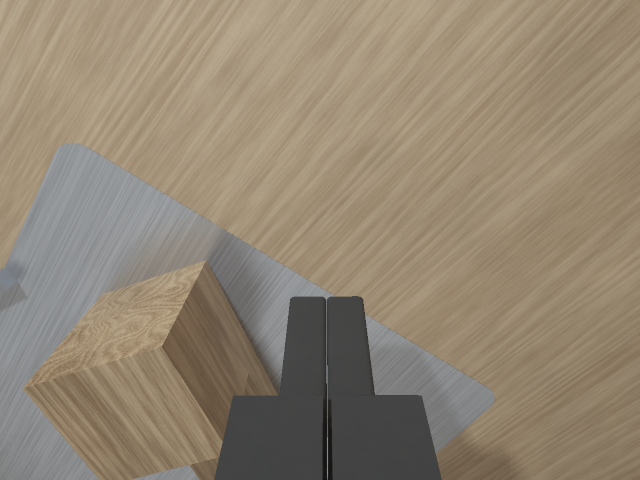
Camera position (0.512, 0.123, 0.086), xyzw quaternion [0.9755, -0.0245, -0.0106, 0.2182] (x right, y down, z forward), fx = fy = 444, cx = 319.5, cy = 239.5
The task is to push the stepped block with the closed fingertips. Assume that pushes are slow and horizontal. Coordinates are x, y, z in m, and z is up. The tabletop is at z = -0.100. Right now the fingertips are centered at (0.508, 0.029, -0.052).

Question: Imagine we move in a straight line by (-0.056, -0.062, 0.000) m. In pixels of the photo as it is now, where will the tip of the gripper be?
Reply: (203, 436)

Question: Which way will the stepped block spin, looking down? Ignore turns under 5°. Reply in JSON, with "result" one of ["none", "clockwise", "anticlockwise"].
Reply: {"result": "clockwise"}

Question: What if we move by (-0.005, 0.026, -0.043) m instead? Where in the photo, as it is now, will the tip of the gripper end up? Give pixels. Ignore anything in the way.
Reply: (310, 205)

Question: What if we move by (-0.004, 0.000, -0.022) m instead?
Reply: (316, 281)

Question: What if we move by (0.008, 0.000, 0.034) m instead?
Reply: (352, 376)

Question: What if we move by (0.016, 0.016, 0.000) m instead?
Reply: (369, 272)
